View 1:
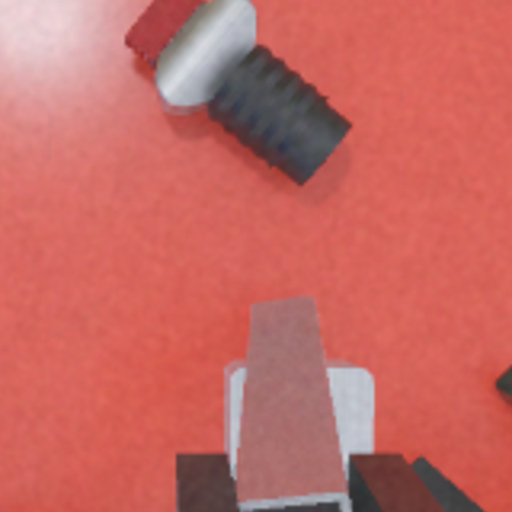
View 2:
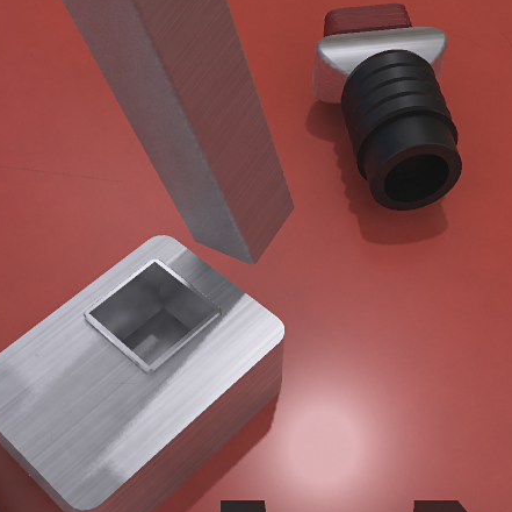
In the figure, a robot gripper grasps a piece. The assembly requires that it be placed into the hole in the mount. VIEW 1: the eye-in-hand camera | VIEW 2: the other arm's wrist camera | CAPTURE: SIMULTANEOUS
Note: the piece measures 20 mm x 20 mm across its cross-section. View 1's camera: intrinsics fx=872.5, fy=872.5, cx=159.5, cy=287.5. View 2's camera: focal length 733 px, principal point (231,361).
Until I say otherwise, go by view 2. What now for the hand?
Swing the piece's tail end 14.7 degrees right and 2.7 degrees away from the camera, pivoting on its tip. Twist it 9.4 degrees clockwise, as seen from its tail end. Move the piece 24.9 mm left and 22.0 mm toward the camera. Then guide it straight in.
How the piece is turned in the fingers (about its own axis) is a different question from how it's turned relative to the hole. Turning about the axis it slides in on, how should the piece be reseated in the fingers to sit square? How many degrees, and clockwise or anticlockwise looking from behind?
10.2 degrees clockwise
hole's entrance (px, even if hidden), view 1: (288,431)
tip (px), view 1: (287,329)
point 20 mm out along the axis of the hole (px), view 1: (298,444)
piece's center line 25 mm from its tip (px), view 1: (288,354)
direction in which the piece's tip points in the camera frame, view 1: [0.13, -0.24, 0.96]
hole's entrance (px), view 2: (152,311)
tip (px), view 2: (243,222)
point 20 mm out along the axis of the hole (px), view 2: (140,258)
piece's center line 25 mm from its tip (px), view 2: (214,155)
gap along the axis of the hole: 3.6 mm
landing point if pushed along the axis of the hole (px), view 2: (243,232)
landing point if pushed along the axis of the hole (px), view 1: (285,328)
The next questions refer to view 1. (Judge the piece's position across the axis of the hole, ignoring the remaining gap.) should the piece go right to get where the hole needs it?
yes
